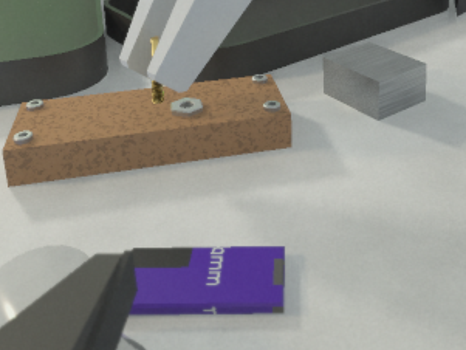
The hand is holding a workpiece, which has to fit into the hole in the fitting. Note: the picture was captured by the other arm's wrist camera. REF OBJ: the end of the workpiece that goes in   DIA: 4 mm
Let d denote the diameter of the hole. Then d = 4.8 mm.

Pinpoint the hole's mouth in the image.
(186, 104)
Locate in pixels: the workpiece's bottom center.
(158, 101)
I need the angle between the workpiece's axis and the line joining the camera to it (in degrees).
65.9°
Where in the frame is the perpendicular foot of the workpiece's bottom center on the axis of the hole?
(185, 91)
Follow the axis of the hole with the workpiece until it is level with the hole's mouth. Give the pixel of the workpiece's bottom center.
(159, 114)
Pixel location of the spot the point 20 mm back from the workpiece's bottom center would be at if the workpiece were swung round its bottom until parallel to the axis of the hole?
(153, 45)
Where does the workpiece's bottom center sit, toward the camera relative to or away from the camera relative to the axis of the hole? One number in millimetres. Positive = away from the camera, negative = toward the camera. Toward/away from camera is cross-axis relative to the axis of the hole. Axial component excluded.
-5.3
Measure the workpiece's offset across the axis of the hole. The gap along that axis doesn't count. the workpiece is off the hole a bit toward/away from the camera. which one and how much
toward, 5.3 mm
